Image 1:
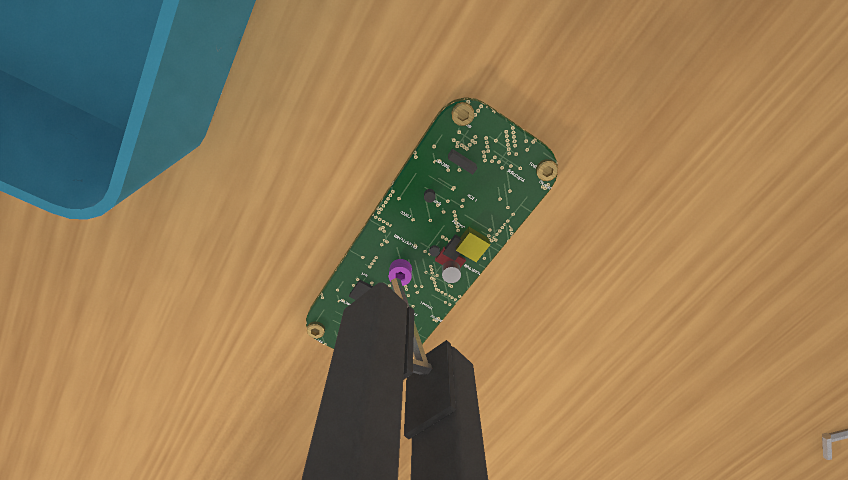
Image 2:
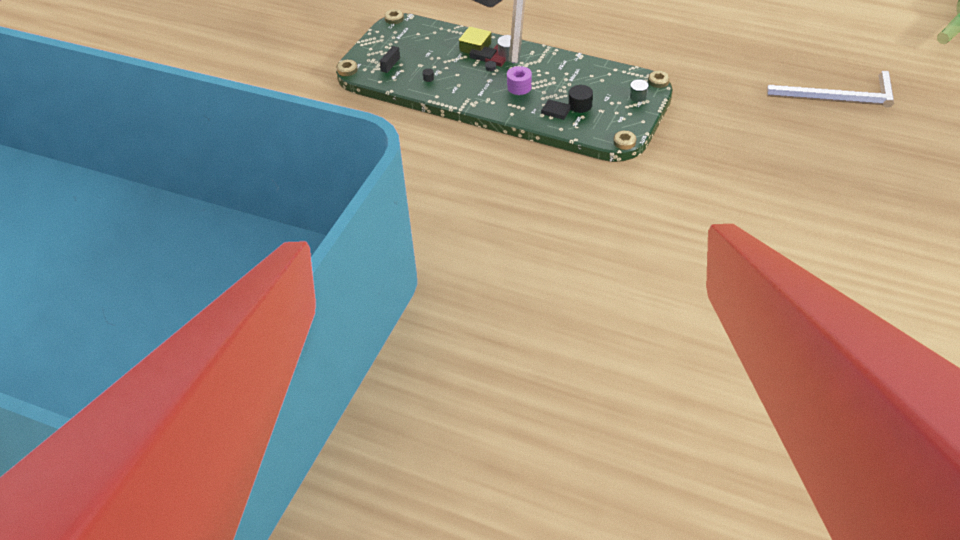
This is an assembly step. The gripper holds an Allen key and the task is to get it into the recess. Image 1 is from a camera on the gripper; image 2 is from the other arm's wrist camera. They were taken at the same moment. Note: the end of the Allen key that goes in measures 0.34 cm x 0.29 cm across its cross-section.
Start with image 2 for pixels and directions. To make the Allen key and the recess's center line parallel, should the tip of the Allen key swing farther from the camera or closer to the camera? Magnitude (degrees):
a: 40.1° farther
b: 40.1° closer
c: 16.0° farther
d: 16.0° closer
c

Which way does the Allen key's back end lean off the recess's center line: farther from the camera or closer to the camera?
Farther

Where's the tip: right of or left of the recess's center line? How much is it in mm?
1.5 mm left

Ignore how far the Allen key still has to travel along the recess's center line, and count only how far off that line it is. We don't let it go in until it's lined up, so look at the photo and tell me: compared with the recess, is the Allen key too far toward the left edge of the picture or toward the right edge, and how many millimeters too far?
Toward the left edge, 1.5 mm

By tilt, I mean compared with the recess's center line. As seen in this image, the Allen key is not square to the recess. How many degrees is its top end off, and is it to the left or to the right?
5.9 degrees, to the right

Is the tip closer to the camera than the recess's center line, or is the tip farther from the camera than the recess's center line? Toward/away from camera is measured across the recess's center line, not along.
Closer

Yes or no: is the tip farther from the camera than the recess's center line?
No
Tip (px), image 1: (395, 281)
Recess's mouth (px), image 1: (400, 276)
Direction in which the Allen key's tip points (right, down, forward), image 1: [-0.25, -0.57, 0.78]
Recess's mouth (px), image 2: (519, 73)
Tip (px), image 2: (514, 61)
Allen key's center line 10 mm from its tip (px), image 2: (517, 28)
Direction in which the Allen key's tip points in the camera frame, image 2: [-0.07, 0.85, 0.52]
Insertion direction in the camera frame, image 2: [0.04, 0.67, 0.74]
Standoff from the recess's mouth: 5.5 mm
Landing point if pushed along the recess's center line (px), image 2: (514, 76)
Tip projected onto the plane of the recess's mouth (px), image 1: (396, 272)

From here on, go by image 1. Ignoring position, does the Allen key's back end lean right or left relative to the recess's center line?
Right

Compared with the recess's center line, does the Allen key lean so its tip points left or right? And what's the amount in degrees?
15.6° left

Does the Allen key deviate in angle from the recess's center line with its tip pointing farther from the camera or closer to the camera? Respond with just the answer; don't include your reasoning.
Closer

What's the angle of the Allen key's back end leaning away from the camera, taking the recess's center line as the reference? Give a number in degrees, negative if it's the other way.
6.8
